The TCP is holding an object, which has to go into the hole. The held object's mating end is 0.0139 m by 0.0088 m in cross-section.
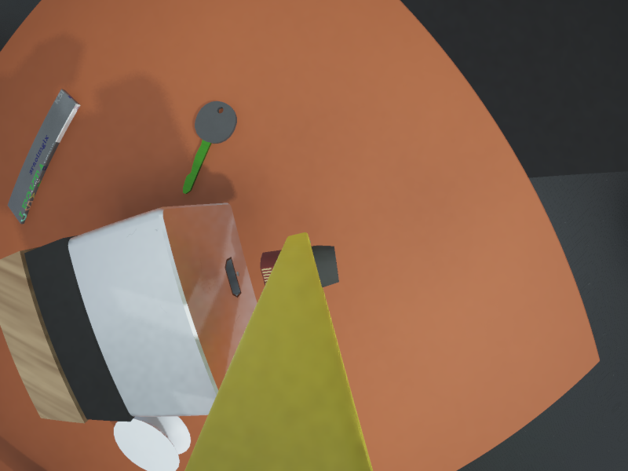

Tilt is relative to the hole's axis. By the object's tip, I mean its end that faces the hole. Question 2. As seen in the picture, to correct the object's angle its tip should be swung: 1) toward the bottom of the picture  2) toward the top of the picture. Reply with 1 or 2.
1
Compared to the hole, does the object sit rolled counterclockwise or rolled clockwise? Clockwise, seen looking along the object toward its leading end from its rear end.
counterclockwise
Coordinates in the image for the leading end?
(264, 273)
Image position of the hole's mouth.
(232, 278)
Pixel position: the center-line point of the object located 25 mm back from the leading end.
(329, 265)
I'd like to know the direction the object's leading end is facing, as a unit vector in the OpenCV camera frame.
[-0.99, 0.14, 0.06]
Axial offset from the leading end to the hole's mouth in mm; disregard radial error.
13 mm
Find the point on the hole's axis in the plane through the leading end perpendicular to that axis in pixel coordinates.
(263, 271)
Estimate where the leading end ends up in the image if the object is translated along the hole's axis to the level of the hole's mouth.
(233, 280)
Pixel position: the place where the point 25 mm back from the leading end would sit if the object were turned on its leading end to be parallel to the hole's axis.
(328, 259)
